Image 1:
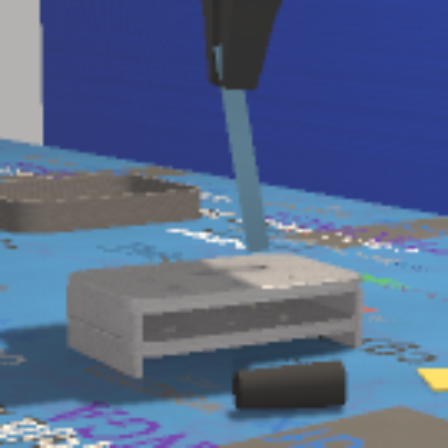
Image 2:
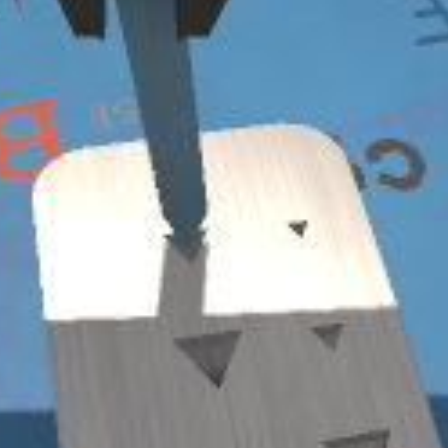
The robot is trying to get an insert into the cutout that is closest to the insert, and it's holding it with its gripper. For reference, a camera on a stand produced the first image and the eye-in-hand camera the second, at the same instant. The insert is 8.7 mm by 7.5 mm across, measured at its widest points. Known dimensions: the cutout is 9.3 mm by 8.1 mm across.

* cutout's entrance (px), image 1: [262, 267]
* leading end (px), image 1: [259, 250]
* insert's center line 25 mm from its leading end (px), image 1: [249, 187]
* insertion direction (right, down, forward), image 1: [-0.03, 0.99, 0.17]
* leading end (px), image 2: [185, 226]
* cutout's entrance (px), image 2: [187, 242]
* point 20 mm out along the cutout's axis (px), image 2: [189, 181]
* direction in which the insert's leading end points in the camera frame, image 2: [0.14, 0.39, 0.91]
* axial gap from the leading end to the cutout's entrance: 0.0068 m
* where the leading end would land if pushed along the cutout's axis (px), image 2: [185, 245]
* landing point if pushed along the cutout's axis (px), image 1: [259, 267]
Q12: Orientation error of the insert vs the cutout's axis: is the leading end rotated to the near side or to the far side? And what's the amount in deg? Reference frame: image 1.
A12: 2 degrees to the near side
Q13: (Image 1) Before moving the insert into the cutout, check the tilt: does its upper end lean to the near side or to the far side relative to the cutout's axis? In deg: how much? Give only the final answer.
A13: 2 degrees to the far side
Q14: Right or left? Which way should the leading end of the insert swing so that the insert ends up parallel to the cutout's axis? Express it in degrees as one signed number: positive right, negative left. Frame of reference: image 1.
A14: -9
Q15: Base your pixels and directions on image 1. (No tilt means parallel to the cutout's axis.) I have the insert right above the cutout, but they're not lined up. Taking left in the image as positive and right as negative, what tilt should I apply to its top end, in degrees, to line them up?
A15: -9°
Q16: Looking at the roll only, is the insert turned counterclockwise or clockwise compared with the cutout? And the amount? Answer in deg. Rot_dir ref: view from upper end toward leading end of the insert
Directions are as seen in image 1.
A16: 8 degrees clockwise
